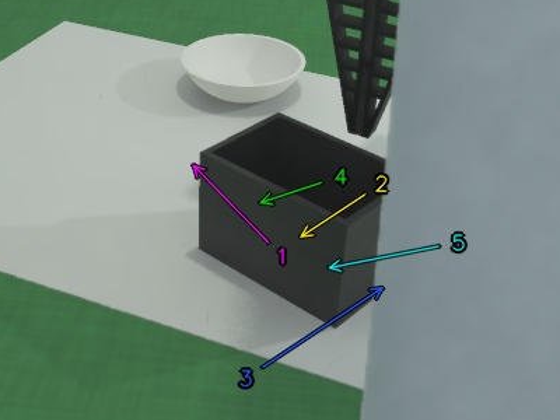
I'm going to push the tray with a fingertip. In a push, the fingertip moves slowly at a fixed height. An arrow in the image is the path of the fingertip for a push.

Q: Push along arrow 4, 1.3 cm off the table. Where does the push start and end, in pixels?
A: From (321, 182) to (260, 202)

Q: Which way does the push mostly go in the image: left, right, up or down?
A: left

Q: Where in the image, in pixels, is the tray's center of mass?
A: (304, 221)

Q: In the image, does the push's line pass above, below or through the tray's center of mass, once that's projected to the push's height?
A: Above it

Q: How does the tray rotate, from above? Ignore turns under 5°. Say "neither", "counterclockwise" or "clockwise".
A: counterclockwise
